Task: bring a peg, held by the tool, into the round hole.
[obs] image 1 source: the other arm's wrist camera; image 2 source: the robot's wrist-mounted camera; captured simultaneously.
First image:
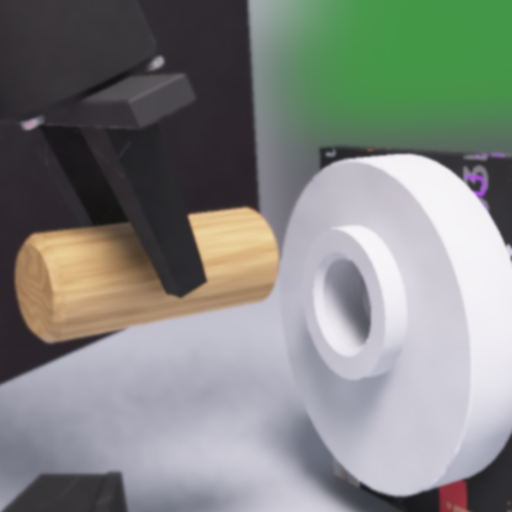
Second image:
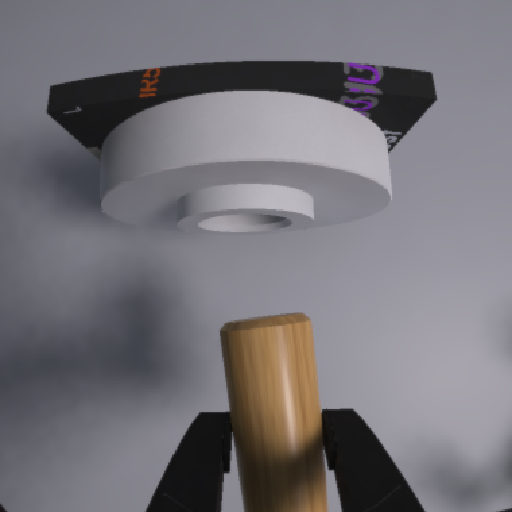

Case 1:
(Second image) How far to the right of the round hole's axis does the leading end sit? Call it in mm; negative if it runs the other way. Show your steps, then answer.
Leading end at (264, 317), round hole at (245, 224)
Gap along the axis ≈ 28.8 mm
Pushed straight in, it lands at (261, 210)
Its miss has a component of 16.4 px to the right
Scale that way ≈ 3.41 px/mm
Offset = 16.4 / 3.41 = 4.8 mm
Final answer: +4.8
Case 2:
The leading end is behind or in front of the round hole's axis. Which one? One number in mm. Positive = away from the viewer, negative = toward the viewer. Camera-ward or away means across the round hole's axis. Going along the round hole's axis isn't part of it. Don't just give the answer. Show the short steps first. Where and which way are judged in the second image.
The second image: leading end at (264, 317), round hole at (245, 224)
The first image: leading end at (256, 254), round hole at (341, 304)
Let g be the gap along the axis, d the offset away from the second image's camera, and s the offset to the right in the second image
s ≈ 4.8 mm
In the second image it looks 24.8 mm out along the axis: 0.98 g + 0.19 d = 24.8
In the first image it looks -16.6 mm across the axis (down is positive): 0.97 d + 0.25 s = -16.6
Solving: g = 28.9 mm, d = -18.4 mm
Final answer: -18.4
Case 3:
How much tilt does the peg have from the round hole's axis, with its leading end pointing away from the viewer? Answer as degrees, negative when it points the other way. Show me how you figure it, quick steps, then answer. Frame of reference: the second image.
Leading end at (264, 317)
50 mm back along its center line: (284, 489)
If it were straight, that would be at (265, 490)
The difference has a component of 0.6 px toward the viewer
At about 1.5 px/mm, that's 0.6 / 1.5 = 0.4 mm
Its tail end leans asin(0.4 / 50) = 0° that way
Final answer: 0
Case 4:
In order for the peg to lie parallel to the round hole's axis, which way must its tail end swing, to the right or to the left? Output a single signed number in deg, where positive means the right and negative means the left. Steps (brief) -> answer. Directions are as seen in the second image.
Leading end at (264, 317)
50 mm back along its center line: (284, 489)
If it were straight, that would be at (265, 490)
The difference has a component of 18.0 px to the right
At about 3.45 px/mm, that's 18.0 / 3.45 = 5.2 mm
Its tail end leans asin(5.2 / 50) = 6° that way, so its leading end points to the left
Final answer: -6
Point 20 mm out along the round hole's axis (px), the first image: (279, 315)
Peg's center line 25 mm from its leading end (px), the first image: (172, 268)
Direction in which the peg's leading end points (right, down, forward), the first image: [0.77, -0.12, 0.62]
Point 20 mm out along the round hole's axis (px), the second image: (246, 287)
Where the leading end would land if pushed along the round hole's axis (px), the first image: (348, 241)
